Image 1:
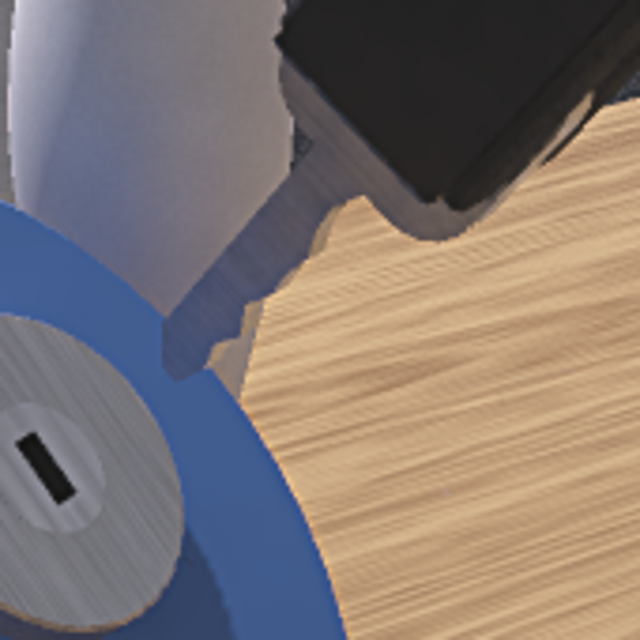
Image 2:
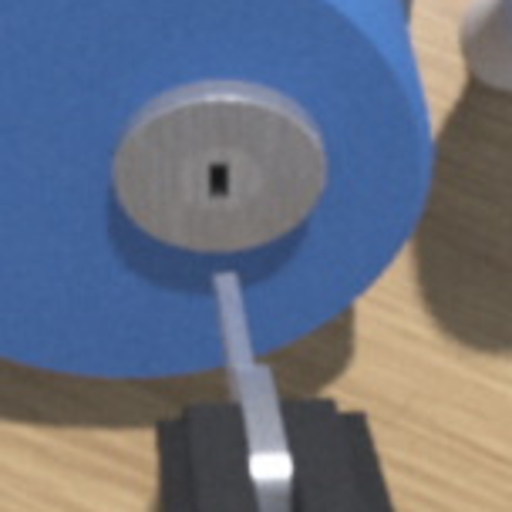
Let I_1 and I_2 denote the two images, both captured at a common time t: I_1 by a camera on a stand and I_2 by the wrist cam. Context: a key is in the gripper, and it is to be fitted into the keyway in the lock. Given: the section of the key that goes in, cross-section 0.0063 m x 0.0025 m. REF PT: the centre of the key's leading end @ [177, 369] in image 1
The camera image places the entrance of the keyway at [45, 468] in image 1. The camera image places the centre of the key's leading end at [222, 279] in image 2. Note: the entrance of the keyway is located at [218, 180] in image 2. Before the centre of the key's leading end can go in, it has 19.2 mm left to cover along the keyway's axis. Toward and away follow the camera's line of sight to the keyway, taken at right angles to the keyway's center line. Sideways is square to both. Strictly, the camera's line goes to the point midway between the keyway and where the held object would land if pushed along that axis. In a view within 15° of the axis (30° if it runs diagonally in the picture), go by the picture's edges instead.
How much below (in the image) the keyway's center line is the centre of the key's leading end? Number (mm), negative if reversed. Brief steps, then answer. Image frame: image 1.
Tip at [177, 369], keyway at [45, 468]
Gap along the axis ≈ 19.2 mm
Pushed straight in, it lands at [45, 467]
Its miss has a component of 1.5 px up in the image
Scale that way ≈ 11.63 px/mm
Offset = 1.5 / 11.63 = 0.1 mm
Final answer: -0.1

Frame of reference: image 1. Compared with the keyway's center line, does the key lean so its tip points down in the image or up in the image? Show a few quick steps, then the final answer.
Tip at [177, 369]
20 mm back along its center line: [318, 208]
If it were straight, that would be at [337, 251]
The difference has a component of 46.1 px up in the image
At about 13.39 px/mm, that's 46.1 / 13.39 = 3.4 mm
Its tail end leans asin(3.4 / 20) = 10° that way, so its tip points down in the image
Final answer: Down

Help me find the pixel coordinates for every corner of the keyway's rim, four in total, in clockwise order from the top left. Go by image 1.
[13, 443], [34, 430], [77, 493], [57, 506]

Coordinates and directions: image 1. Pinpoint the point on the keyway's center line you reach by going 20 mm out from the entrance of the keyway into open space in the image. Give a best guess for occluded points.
[184, 366]

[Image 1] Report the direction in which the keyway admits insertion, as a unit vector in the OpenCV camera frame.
[-0.52, 0.38, 0.77]

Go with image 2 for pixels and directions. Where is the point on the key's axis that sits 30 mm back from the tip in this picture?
[252, 445]

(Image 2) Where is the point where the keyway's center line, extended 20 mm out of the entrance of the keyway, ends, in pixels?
[222, 284]

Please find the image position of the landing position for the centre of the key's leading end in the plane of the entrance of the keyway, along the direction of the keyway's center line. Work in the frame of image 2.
[218, 179]
